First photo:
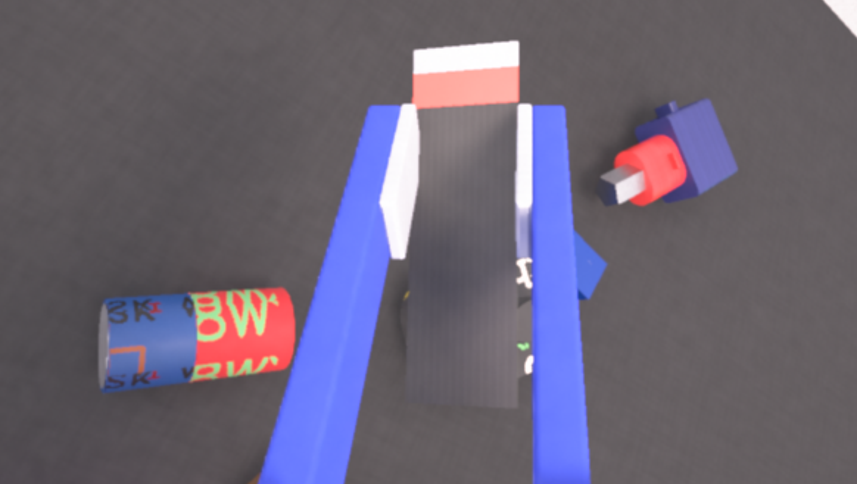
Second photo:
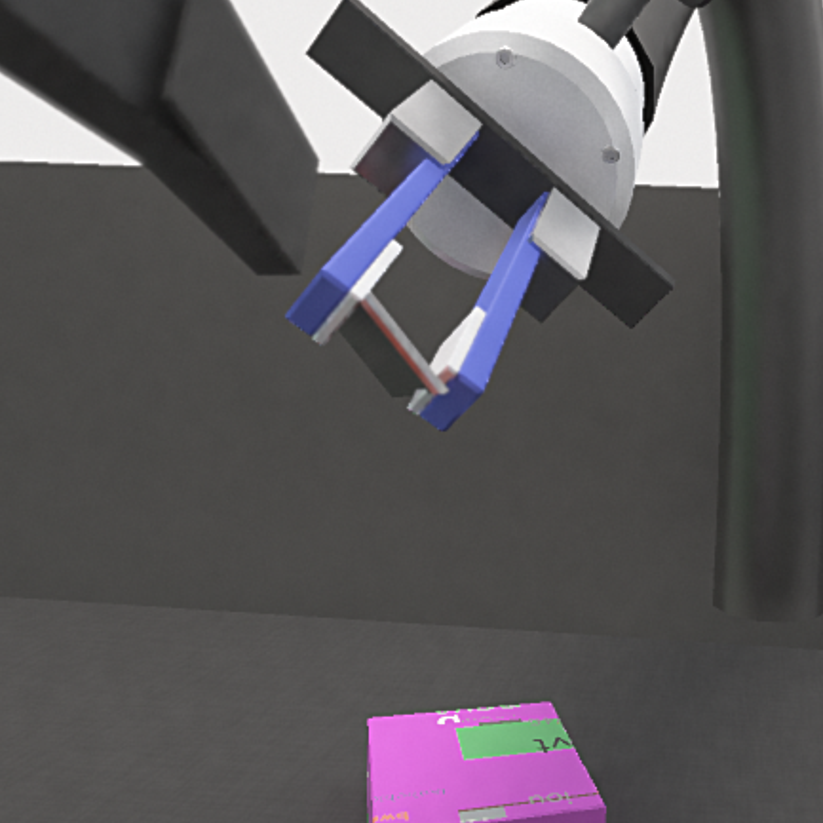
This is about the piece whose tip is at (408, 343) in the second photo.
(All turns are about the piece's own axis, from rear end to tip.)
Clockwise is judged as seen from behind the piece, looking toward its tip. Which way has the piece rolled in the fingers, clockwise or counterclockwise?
counterclockwise
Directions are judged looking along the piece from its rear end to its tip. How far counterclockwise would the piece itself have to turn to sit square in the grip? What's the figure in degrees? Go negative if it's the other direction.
-15
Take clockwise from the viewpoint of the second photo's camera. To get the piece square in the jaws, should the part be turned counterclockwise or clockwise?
counterclockwise
